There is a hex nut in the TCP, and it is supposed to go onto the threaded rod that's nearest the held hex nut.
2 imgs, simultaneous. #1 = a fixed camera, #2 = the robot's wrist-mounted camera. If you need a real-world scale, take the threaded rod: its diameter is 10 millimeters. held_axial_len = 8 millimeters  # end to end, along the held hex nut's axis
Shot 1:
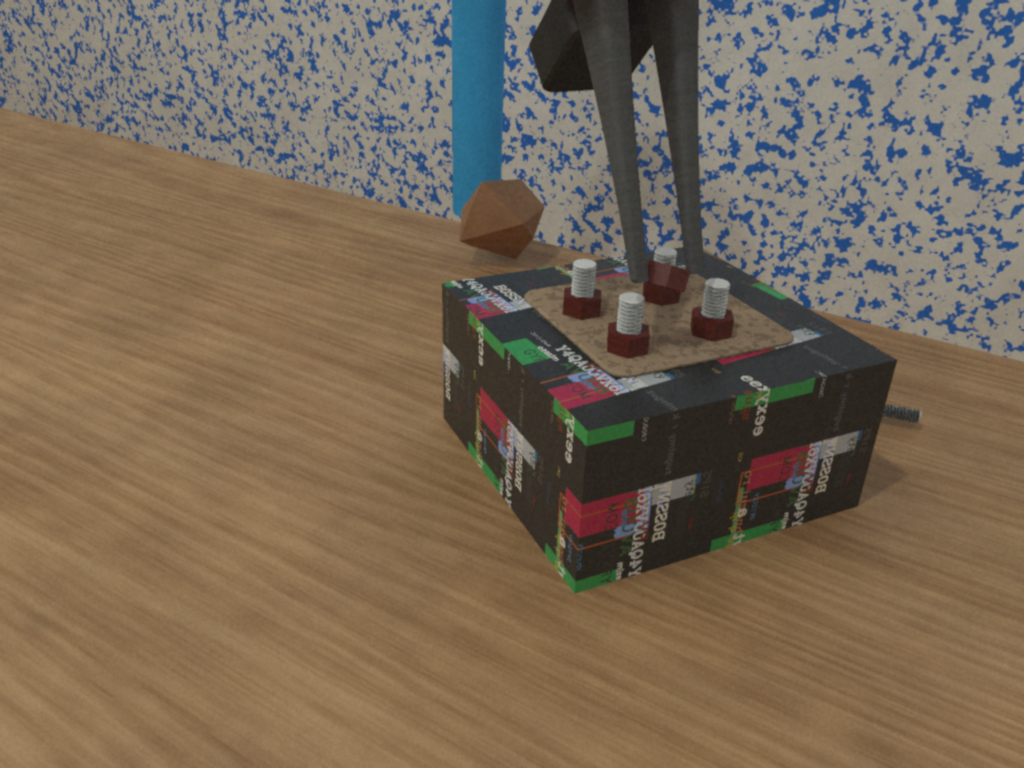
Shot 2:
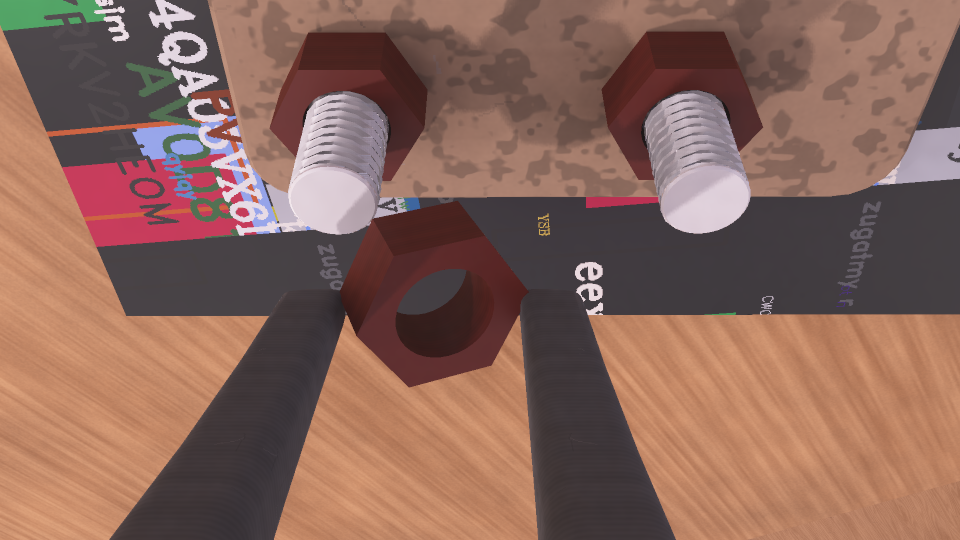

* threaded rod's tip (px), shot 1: x=632, y=297
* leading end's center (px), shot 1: x=662, y=287
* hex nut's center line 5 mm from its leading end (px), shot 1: x=666, y=274
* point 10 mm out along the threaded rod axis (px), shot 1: x=634, y=272
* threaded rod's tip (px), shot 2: x=332, y=203
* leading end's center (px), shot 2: x=421, y=273
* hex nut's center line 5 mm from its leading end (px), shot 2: x=435, y=296
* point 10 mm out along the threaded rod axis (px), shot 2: x=320, y=268
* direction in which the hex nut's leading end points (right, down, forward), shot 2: [-0.35, -0.49, 0.80]
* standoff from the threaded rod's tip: 5 mm
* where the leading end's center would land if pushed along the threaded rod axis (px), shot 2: x=423, y=241
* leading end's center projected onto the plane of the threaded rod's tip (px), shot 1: x=661, y=299
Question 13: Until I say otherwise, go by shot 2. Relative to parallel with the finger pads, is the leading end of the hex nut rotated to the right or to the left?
left
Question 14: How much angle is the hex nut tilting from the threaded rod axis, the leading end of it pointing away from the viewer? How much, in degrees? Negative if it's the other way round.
17.3
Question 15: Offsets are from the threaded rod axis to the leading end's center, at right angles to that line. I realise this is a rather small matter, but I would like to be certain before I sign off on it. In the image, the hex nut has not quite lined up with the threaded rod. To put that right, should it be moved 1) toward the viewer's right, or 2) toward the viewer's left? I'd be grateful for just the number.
2
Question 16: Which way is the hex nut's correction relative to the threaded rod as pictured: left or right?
Left
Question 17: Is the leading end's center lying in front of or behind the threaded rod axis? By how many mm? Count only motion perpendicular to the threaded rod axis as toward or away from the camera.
behind, 4 mm
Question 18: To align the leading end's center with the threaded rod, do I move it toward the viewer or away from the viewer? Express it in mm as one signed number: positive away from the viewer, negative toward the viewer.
-4
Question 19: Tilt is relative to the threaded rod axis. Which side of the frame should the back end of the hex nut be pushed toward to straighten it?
Left
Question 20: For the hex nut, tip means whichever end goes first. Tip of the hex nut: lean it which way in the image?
Right
